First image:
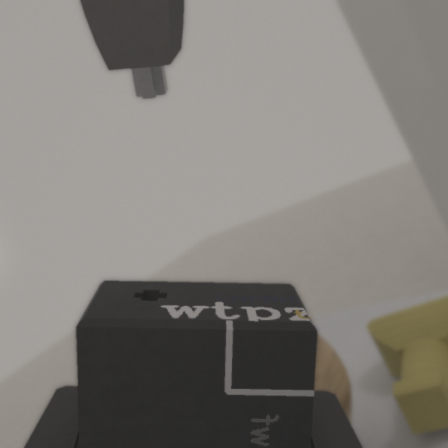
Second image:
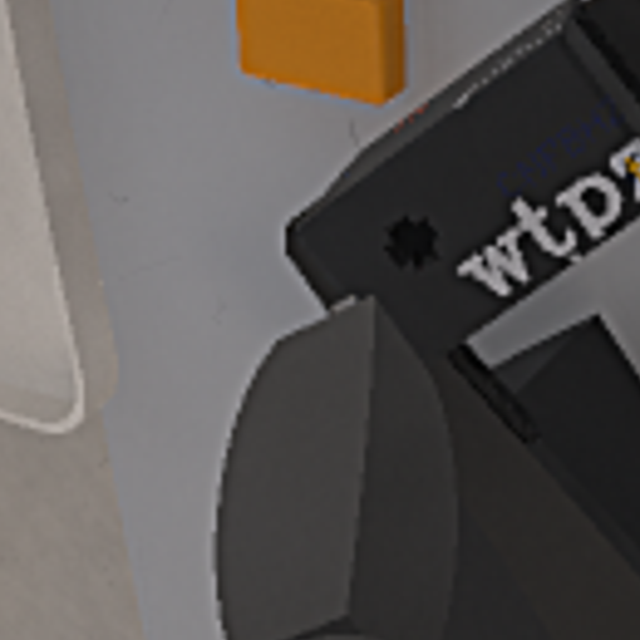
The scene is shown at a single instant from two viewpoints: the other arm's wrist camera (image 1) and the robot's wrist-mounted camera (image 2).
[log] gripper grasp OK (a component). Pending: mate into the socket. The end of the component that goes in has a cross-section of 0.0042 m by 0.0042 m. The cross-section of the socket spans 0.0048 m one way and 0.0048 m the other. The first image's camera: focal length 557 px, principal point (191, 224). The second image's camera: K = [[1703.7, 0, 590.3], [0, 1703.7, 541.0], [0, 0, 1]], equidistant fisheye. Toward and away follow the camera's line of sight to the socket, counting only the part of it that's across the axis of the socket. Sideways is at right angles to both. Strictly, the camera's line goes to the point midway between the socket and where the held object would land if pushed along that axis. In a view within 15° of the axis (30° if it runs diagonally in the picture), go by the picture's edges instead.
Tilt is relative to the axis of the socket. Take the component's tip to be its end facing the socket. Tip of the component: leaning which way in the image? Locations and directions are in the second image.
Left
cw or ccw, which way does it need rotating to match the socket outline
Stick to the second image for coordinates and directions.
ccw
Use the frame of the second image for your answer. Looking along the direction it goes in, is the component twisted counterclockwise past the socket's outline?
No.
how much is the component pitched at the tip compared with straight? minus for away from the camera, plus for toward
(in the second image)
+15°
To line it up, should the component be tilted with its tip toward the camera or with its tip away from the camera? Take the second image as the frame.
Tilt it 15° with its tip away from the camera.
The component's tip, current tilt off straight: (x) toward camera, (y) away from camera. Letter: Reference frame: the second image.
x
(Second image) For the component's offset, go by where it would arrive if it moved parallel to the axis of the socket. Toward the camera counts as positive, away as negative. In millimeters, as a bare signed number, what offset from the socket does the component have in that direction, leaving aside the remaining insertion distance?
0.6
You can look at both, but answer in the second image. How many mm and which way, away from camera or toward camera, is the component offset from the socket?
0.6 mm toward the camera.
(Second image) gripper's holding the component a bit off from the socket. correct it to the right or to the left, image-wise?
to the right
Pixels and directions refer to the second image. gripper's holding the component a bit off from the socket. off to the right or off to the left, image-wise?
to the left
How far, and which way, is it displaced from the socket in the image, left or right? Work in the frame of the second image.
1.0 mm left
